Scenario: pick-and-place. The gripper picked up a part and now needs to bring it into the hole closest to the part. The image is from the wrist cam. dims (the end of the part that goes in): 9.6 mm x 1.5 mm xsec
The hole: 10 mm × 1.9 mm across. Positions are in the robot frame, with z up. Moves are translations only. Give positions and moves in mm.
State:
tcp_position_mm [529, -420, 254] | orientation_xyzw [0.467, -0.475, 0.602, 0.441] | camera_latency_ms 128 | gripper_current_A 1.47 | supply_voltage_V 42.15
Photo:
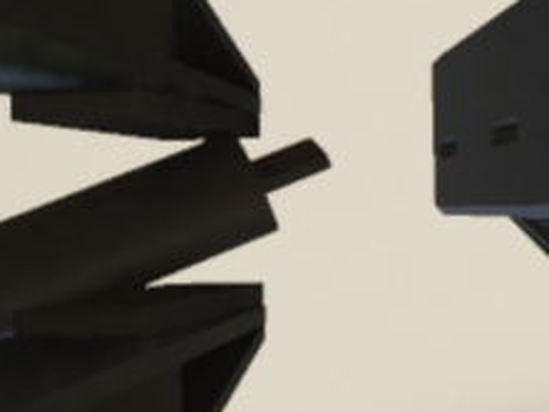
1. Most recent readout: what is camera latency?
128 ms
